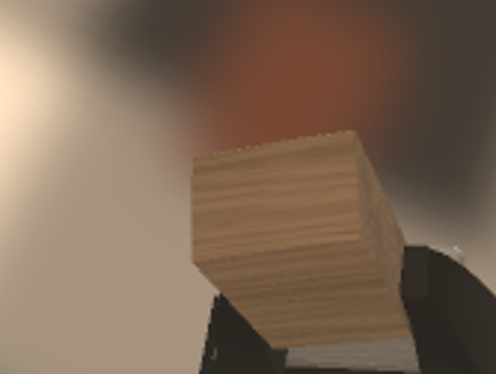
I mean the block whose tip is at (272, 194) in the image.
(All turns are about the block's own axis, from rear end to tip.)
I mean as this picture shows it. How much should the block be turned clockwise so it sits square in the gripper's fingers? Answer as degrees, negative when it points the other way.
7

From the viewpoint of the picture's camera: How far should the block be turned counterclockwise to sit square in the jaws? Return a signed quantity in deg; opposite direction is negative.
-7

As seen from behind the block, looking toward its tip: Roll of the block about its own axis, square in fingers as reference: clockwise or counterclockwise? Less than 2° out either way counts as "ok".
Clockwise

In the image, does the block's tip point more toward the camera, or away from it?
Toward
